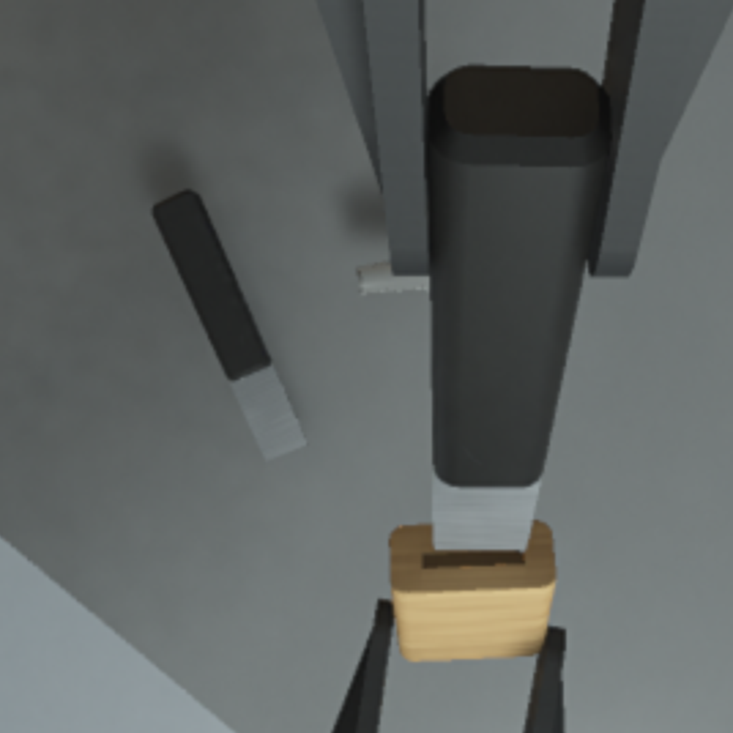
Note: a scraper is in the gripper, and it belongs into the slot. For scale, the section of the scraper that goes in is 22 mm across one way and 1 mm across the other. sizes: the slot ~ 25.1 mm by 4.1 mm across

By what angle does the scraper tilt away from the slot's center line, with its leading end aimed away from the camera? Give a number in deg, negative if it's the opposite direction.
+6
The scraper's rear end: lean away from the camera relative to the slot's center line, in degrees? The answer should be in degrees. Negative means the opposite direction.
-6
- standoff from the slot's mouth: 7.3 mm
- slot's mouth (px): (473, 558)
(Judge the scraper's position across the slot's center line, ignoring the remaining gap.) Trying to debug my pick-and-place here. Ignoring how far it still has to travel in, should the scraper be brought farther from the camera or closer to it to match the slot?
Farther
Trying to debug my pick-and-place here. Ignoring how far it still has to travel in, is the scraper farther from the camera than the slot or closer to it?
Closer
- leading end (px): (479, 548)
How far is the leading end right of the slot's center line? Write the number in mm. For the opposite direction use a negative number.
+1.5
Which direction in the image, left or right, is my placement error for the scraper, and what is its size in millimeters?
Right, 1.5 mm
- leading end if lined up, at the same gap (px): (473, 541)
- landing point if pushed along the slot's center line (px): (479, 565)
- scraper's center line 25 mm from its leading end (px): (485, 493)
